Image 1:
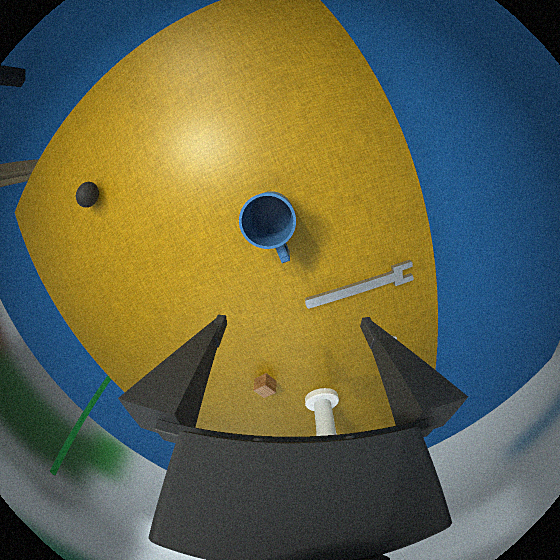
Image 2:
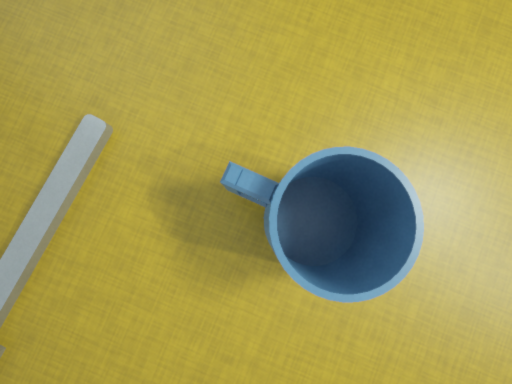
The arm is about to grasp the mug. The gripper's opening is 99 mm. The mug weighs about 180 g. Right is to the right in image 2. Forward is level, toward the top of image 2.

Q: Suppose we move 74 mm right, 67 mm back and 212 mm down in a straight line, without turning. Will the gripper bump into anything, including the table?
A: Yes
